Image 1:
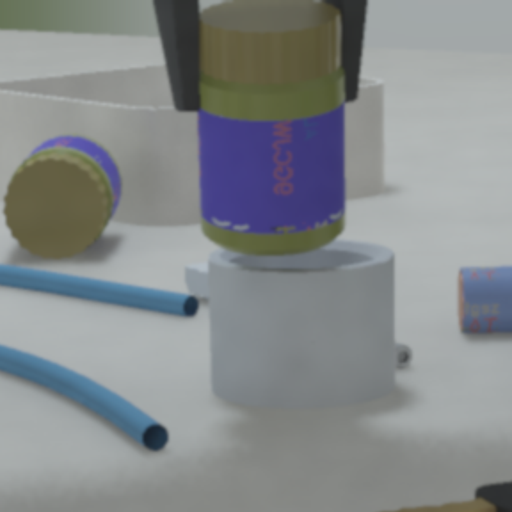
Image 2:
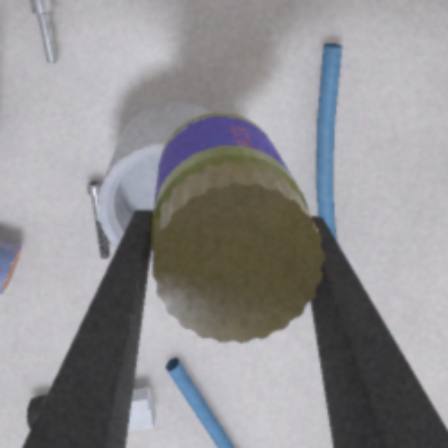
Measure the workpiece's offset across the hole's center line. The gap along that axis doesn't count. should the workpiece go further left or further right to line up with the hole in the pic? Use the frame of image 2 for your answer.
further left

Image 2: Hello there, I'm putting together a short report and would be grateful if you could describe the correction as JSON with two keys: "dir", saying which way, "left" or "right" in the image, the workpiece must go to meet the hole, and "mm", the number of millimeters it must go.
{"dir": "left", "mm": 13.6}

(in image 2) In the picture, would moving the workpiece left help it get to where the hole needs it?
Yes

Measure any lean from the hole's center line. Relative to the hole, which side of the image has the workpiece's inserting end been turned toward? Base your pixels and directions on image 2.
Left

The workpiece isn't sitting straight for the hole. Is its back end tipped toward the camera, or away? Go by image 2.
Toward

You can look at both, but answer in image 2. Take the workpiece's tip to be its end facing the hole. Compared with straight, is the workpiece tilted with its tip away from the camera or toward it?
It's tilted with its tip away from the camera.

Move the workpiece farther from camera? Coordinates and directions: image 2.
Yes
